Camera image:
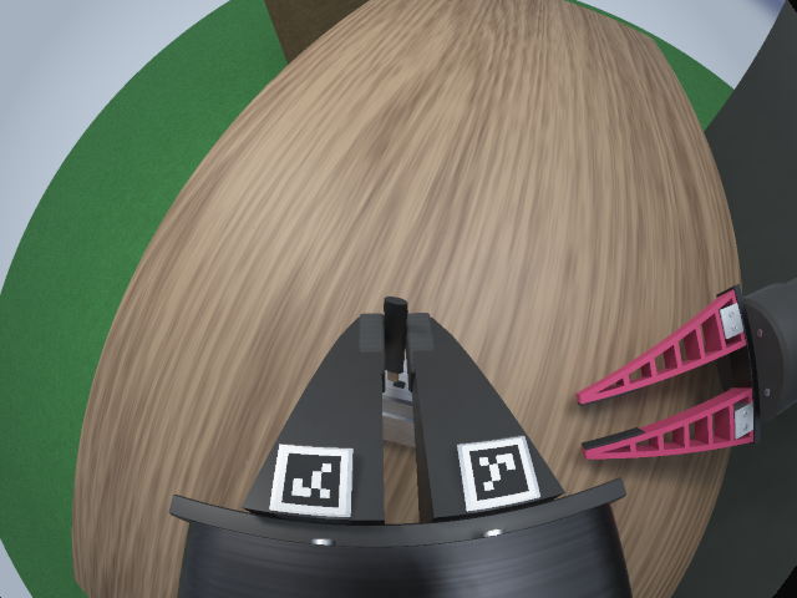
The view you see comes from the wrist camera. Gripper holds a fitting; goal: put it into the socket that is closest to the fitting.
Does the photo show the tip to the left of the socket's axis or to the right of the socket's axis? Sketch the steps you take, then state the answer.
Tip at (393, 378), socket at (399, 384)
Gap along the axis ≈ 2.8 mm
Pushed straight in, it lands at (392, 382)
Its miss has a component of 6.8 px left
Scale that way ≈ 2.34 px/mm
Offset = 6.8 / 2.34 = 2.9 mm
Answer: Left
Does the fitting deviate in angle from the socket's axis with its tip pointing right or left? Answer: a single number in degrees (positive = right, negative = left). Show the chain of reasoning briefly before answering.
Tip at (393, 378)
30 mm back along its center line: (395, 329)
If it were straight, that would be at (400, 327)
The difference has a component of 5.1 px left
At about 2.84 px/mm, that's 5.1 / 2.84 = 1.8 mm
Its back end leans asin(1.8 / 30) = 3° that way, so its tip points right
Answer: 3
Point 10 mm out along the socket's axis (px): (401, 369)
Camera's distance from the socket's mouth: 13.4 cm
